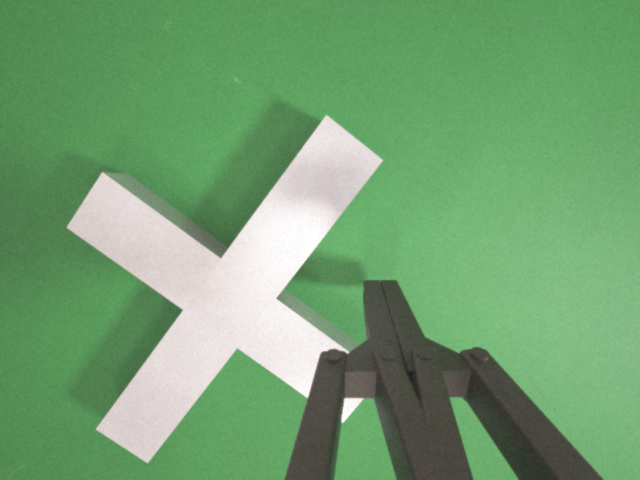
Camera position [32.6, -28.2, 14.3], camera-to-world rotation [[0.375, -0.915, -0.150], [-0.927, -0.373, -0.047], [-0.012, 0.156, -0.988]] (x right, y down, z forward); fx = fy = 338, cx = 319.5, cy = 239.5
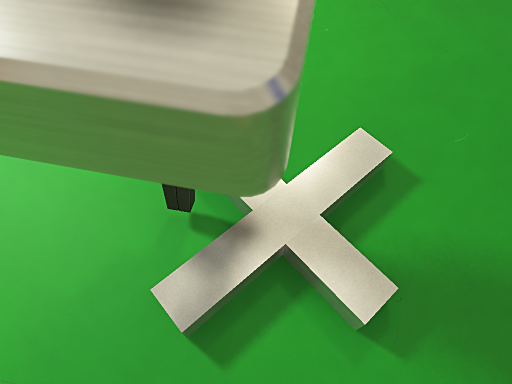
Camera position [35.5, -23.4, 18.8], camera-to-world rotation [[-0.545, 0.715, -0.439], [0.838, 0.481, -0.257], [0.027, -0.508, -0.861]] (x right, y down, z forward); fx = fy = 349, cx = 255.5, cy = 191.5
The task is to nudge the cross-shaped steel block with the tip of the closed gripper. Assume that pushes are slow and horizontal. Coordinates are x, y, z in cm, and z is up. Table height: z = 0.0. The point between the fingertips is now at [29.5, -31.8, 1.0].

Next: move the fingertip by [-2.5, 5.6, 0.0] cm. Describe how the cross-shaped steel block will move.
It slides along with almost no turn.
